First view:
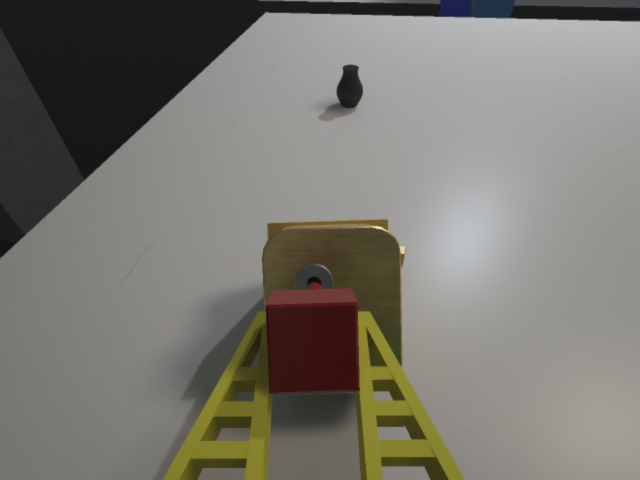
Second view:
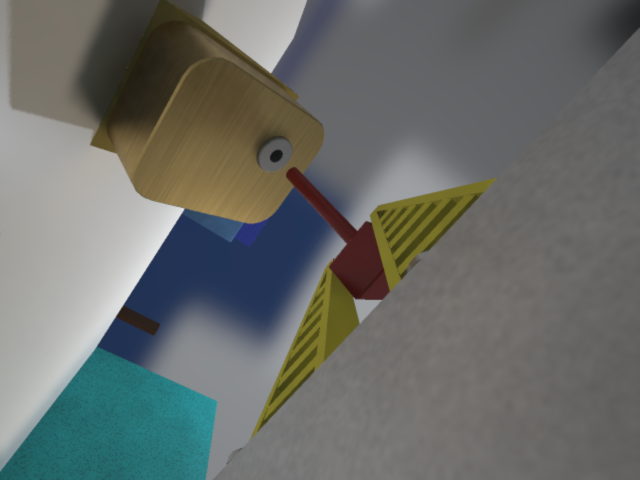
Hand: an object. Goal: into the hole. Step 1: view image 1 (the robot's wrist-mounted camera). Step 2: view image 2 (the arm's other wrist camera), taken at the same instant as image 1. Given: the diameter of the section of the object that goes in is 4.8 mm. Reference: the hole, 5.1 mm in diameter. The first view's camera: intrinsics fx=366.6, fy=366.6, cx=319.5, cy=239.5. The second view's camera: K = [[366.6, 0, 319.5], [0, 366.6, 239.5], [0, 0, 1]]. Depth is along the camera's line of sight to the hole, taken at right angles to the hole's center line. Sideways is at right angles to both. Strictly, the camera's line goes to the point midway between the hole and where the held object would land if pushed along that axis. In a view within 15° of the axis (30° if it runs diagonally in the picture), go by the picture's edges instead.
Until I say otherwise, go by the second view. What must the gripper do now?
It's lined up and straight, so push it straight in.
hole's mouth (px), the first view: (314, 283)
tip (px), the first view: (314, 289)
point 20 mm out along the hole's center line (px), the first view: (314, 297)
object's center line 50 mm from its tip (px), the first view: (313, 348)
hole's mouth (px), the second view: (276, 156)
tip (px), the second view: (292, 173)
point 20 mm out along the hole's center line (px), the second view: (307, 189)
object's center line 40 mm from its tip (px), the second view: (366, 253)
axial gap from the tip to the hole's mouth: 11 mm
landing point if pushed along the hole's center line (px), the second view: (276, 156)
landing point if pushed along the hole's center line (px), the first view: (314, 283)
